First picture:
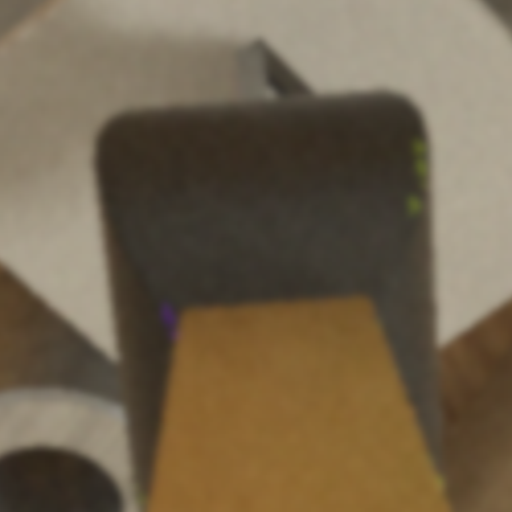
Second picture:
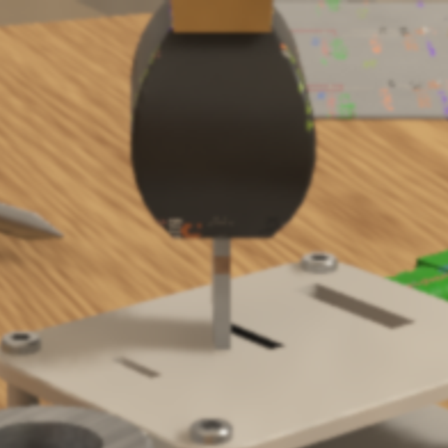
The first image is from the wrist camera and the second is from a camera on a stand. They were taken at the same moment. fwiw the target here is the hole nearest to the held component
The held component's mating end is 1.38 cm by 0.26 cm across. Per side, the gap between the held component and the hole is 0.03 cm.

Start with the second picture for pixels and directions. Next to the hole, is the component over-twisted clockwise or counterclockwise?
clockwise
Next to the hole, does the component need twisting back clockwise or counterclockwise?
counterclockwise
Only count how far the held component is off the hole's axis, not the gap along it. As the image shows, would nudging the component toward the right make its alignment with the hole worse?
No
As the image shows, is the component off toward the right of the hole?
No
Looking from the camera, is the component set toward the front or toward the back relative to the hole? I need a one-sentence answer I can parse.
It is set toward the front.
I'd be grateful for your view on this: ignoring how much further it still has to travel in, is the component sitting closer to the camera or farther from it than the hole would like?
closer
